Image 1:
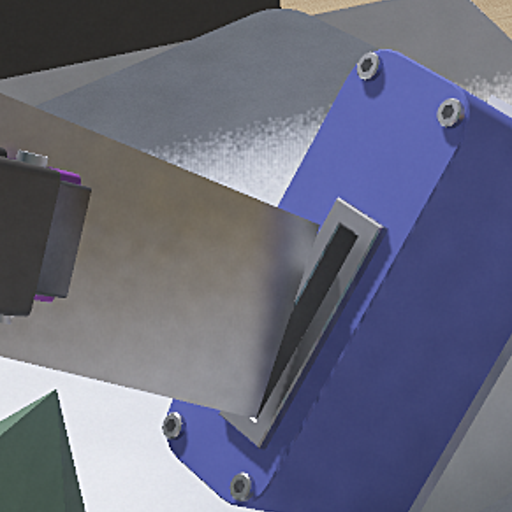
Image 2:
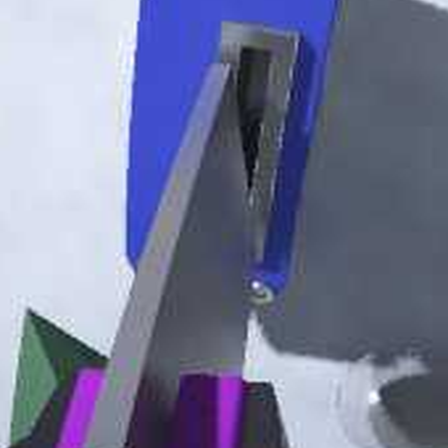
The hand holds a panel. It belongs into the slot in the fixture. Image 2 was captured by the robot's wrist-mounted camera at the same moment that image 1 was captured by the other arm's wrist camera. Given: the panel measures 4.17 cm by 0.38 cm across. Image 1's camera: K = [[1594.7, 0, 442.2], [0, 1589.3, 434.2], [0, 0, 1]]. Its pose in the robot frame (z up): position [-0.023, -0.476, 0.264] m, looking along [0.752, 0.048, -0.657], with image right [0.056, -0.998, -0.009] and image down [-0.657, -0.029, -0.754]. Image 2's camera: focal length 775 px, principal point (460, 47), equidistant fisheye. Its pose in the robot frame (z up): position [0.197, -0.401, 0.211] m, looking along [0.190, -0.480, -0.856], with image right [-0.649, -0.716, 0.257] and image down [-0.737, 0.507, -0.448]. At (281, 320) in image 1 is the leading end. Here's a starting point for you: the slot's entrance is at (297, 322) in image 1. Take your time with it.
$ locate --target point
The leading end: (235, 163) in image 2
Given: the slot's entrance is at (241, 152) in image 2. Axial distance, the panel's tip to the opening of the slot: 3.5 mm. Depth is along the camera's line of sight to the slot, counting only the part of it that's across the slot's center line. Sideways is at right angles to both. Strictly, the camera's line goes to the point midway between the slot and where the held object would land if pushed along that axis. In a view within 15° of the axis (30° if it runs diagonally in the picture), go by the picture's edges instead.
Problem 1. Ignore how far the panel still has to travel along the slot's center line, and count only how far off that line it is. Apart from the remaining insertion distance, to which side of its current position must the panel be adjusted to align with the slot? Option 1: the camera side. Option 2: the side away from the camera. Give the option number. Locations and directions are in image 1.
1

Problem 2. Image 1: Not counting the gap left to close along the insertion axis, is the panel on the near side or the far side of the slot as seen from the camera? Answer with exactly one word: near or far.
far

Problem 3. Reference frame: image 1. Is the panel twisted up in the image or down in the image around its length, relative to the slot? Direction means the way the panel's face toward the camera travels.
up

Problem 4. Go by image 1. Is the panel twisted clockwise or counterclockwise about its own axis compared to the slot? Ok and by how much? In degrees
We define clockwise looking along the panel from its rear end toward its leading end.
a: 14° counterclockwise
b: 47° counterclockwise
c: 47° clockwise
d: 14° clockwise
a
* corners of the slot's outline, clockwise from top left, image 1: (339, 223), (357, 235), (255, 420), (238, 406)
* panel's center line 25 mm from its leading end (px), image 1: (197, 292)
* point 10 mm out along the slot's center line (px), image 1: (264, 311)
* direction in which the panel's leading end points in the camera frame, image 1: [0.57, 0.15, 0.81]
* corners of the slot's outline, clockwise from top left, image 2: (241, 47), (272, 53), (244, 244), (217, 239)
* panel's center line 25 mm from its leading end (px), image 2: (218, 240)
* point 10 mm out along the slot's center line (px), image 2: (234, 179)
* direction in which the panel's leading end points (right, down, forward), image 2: [-0.14, -0.37, 0.92]
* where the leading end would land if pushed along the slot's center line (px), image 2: (237, 155)
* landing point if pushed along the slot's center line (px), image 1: (293, 323)

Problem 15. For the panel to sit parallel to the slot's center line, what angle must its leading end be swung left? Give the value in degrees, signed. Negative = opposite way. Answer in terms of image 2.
-1
